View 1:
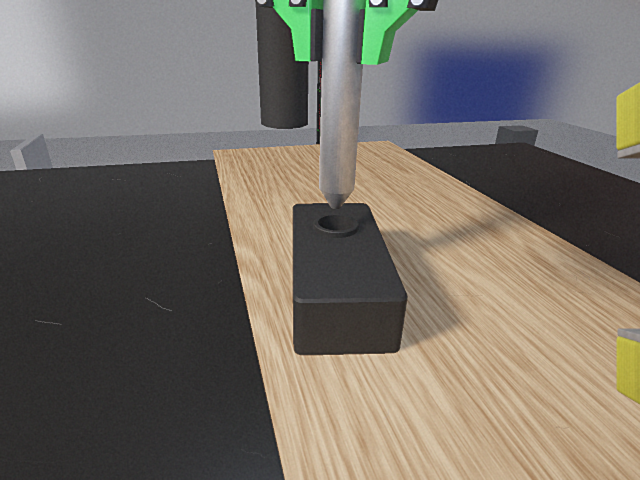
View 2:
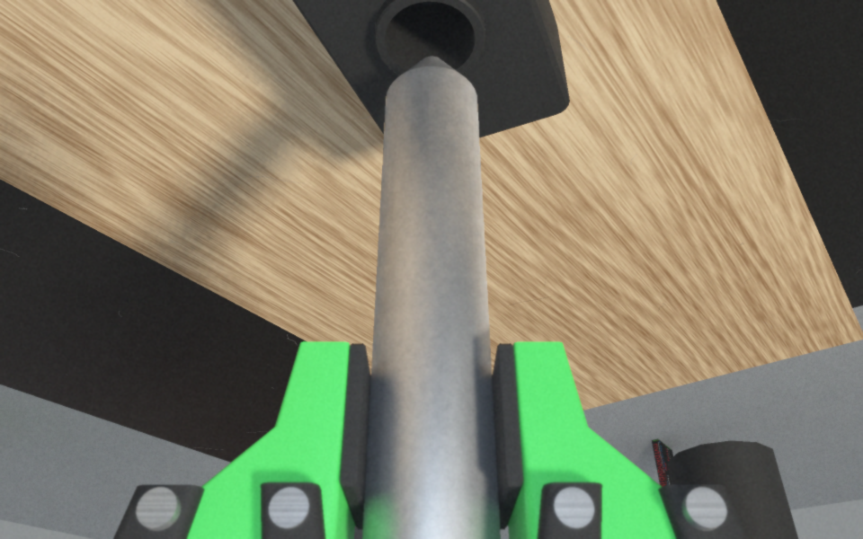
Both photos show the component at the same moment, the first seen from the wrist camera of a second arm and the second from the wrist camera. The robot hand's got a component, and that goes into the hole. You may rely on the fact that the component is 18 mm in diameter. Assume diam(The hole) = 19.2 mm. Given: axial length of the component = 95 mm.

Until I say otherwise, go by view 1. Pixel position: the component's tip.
[335, 207]
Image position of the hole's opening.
[336, 222]
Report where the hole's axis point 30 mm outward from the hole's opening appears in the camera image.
[338, 167]
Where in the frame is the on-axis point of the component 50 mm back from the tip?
[340, 106]
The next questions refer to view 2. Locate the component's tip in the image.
[431, 66]
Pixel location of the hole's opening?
[429, 40]
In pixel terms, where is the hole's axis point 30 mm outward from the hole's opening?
[430, 143]
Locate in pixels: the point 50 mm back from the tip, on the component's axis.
[431, 268]
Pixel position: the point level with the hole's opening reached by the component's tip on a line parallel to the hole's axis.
[431, 37]
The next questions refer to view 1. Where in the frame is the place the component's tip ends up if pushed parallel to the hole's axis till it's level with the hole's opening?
[335, 223]
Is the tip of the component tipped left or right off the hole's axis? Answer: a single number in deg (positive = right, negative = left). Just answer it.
0
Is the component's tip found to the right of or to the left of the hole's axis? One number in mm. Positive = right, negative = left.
-0.5
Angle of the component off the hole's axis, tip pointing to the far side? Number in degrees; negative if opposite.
0
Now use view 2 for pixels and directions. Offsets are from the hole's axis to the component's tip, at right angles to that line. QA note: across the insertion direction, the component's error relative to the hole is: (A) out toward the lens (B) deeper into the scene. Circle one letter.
A
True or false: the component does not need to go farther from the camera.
False
